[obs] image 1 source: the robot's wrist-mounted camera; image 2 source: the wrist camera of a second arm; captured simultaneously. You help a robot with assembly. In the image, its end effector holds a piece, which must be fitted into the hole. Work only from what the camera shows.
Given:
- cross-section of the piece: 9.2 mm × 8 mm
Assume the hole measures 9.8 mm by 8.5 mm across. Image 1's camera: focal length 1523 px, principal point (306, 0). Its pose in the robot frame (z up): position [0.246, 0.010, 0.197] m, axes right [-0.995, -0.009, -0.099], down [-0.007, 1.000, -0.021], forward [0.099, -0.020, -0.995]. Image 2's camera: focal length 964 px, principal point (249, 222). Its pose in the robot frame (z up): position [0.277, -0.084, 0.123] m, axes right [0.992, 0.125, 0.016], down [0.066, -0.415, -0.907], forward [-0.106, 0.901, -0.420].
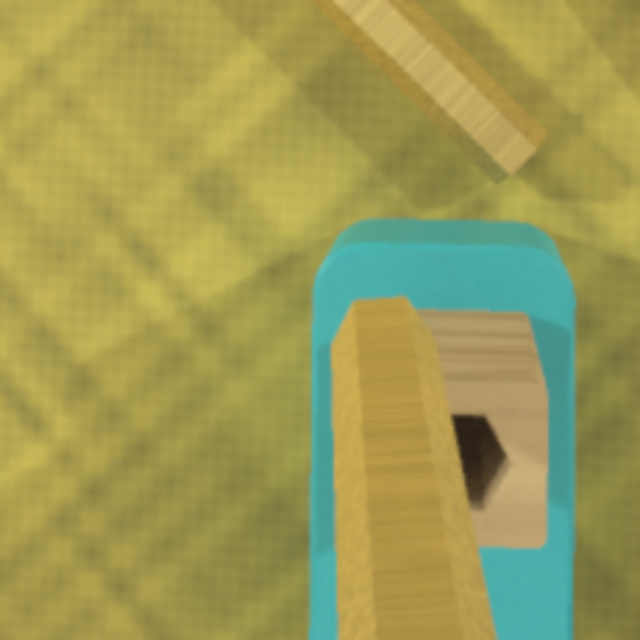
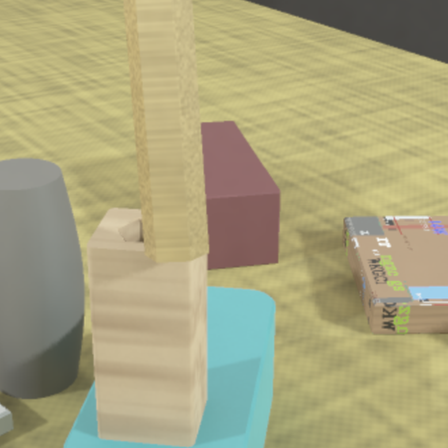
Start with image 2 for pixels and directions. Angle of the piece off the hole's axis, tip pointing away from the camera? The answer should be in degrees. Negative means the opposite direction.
-11

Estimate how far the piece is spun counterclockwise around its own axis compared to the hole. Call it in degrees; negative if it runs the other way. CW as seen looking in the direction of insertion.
+5

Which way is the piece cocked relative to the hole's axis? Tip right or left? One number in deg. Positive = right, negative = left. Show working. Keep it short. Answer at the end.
Tip at (177, 253)
30 mm back along its center line: (160, 40)
If it were straight, that would be at (173, 47)
The difference has a component of 12.1 px left
At about 7.58 px/mm, that's 12.1 / 7.58 = 1.6 mm
Its rear end leans asin(1.6 / 30) = 3° that way, so its tip points right
=> +3

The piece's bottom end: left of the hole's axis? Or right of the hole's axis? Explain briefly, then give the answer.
Tip at (177, 253), hole at (148, 229)
Gap along the axis ≈ 1.9 mm
Pushed straight in, it lands at (177, 265)
Its miss has a component of 27.7 px right
Scale that way ≈ 6.73 px/mm
Offset = 27.7 / 6.73 = 4.1 mm
=> Right

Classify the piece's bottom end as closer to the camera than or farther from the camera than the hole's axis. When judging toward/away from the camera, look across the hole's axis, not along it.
Closer

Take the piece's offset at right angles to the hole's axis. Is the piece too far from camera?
No

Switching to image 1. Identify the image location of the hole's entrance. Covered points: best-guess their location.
(457, 463)

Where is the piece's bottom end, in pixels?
(382, 341)

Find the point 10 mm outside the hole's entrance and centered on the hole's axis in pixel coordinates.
(456, 496)

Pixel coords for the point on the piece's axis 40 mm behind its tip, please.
(409, 574)

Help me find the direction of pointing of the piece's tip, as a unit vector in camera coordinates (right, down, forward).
[0.01, -0.15, 0.99]

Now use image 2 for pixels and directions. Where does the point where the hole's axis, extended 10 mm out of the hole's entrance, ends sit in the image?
(146, 169)

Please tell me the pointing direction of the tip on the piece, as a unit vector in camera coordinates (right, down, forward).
[0.05, 0.97, 0.25]

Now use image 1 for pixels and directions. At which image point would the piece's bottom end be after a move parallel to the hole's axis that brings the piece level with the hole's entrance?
(383, 336)

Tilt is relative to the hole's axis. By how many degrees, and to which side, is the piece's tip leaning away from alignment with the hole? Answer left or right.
5 degrees, left

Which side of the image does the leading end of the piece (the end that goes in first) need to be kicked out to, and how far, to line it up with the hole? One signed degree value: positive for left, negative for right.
-5°
